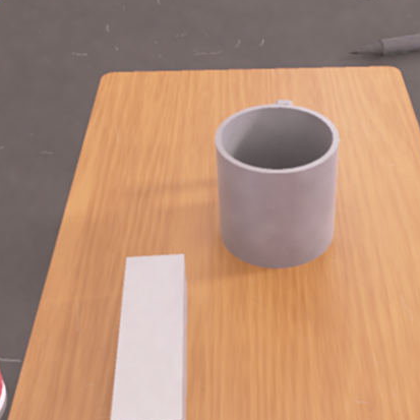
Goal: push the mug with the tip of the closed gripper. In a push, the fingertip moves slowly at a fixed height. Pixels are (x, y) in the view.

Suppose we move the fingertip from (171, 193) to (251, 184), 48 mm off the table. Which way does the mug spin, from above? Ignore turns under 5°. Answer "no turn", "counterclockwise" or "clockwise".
counterclockwise
